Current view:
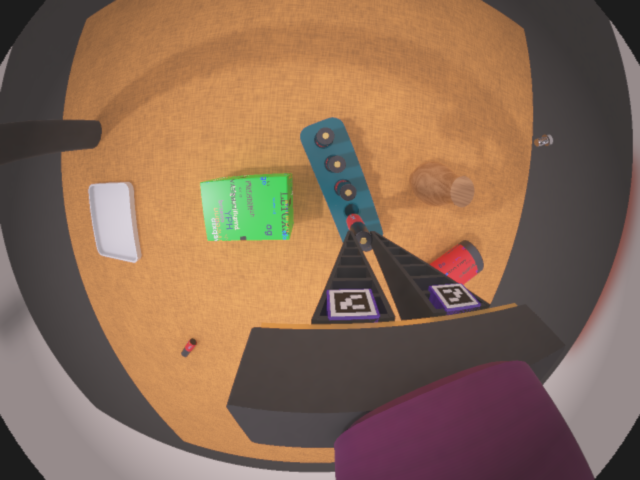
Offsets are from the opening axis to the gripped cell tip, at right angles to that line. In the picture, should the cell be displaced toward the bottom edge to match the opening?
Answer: No
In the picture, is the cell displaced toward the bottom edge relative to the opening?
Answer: Yes
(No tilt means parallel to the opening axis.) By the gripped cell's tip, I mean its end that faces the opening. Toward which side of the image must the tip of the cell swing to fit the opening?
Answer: Left
